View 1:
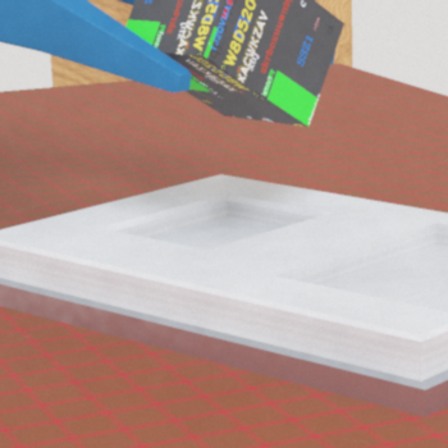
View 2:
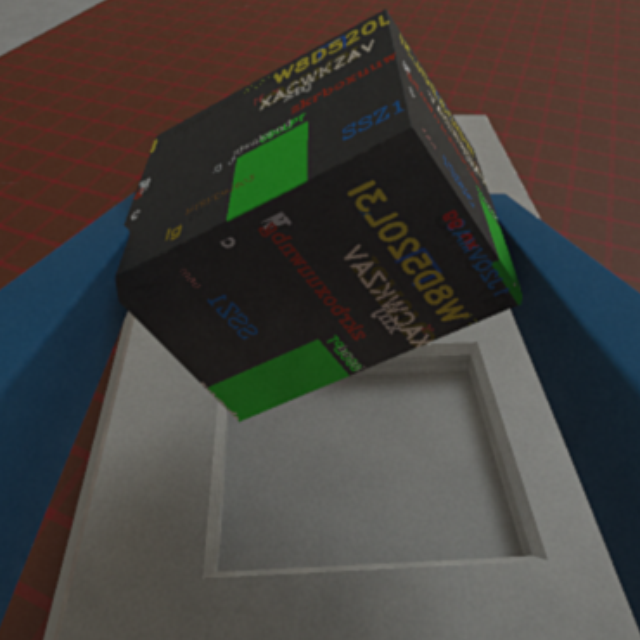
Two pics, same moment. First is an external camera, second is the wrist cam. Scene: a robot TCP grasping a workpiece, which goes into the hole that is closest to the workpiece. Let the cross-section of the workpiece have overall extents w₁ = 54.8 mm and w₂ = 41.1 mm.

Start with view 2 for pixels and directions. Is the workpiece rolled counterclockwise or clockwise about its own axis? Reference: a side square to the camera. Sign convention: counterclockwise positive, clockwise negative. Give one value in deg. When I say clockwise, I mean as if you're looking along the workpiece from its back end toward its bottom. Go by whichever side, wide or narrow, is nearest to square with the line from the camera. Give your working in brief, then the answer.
Across its bottom, its midline runs from [249, 328] to [497, 215]
Square to the camera, that would run from [254, 370] to [474, 183]
So it's rolled about 23° clockwise
Answer: -23
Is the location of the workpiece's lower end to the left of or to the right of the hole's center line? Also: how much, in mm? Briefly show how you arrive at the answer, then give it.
Bottom at [367, 274], hole at [361, 441]
Gap along the axis ≈ 45.3 mm
Pushed straight in, it lands at [361, 434]
Its miss has a component of 0.3 px left
Scale that way ≈ 4.62 px/mm
Offset = 0.3 / 4.62 = 0.1 mm
Answer: Left, 0.1 mm
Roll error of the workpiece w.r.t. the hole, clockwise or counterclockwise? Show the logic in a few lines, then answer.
Across its bottom, its midline runs from [249, 328] to [497, 215]
Matched to the hole, that would run from [249, 334] to [495, 209]
So it's rolled about 3° clockwise
Answer: Clockwise
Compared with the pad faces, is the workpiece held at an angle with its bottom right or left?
Right
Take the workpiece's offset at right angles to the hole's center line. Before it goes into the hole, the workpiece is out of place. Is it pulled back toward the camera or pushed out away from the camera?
Pushed out
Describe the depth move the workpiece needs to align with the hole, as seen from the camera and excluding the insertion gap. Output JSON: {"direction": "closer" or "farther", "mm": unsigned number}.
{"direction": "closer", "mm": 1.6}
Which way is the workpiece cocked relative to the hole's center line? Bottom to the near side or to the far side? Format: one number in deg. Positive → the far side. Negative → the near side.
5
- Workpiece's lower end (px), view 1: [214, 88]
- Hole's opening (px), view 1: [216, 220]
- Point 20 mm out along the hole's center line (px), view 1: [214, 162]
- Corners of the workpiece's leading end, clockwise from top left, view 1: [117, 48], [203, 56], [308, 126], [224, 116]
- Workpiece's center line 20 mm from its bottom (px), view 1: [234, 32]
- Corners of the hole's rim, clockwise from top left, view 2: [229, 358], [471, 348], [533, 549], [214, 565]
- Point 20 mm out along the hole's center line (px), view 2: [364, 375]
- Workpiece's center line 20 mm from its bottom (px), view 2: [312, 203]
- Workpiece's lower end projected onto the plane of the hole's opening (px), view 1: [219, 220]
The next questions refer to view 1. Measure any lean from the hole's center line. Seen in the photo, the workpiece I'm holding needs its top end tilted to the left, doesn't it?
Yes
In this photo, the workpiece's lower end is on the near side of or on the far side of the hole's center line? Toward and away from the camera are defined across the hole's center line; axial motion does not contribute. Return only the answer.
Near side
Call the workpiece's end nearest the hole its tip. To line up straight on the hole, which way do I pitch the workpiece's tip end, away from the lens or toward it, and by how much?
Away from the lens, 24°
